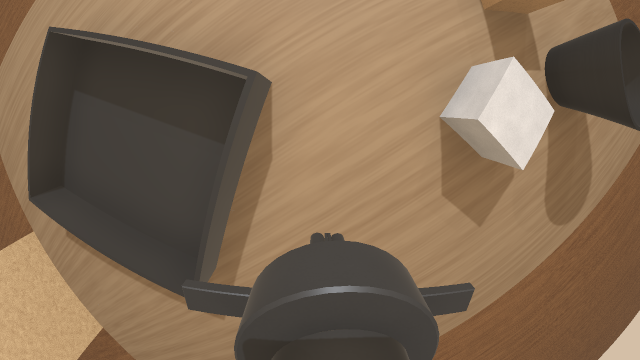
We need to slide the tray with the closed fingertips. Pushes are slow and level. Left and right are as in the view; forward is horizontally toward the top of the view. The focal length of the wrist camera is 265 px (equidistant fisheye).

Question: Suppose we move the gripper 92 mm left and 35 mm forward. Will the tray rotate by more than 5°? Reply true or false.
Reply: false
